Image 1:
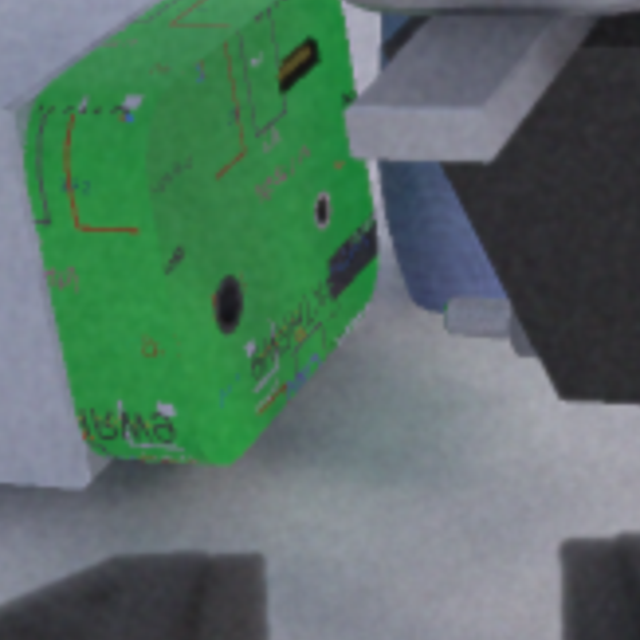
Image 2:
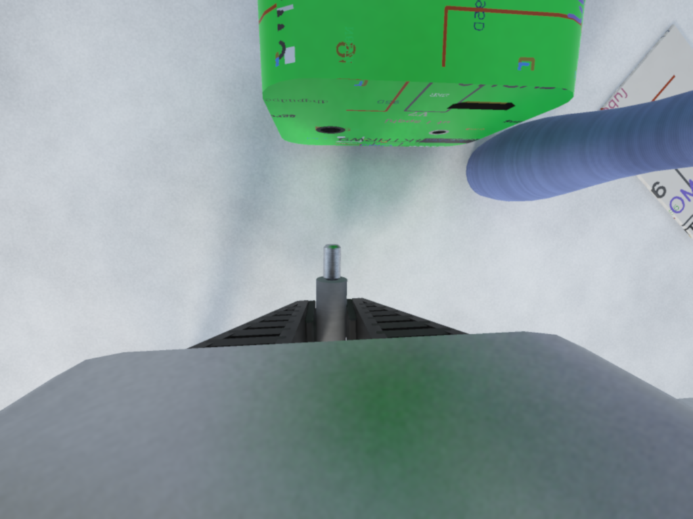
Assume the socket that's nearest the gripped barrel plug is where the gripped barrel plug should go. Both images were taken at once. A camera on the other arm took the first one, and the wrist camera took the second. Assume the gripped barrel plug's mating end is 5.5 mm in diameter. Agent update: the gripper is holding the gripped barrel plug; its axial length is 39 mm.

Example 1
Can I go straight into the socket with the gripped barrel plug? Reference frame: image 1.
Yes. It's lined up and straight, so slide it straight in.
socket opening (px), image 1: [228, 304]
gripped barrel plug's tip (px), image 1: [448, 315]
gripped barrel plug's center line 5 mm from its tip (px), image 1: [482, 317]
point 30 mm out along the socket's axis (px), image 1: [425, 315]
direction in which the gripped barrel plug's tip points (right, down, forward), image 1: [-0.93, -0.05, 0.37]
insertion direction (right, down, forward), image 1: [-0.94, -0.03, 0.34]
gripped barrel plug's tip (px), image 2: [332, 244]
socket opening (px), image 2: [330, 130]
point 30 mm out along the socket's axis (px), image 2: [332, 233]
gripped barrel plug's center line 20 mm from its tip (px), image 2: [331, 306]
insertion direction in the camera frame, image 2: [-0.01, -0.98, -0.18]
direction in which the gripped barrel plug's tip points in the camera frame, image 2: [0.02, -0.98, -0.18]
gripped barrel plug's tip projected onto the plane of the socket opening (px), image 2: [330, 129]
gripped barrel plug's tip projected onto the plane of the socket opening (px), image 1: [228, 303]
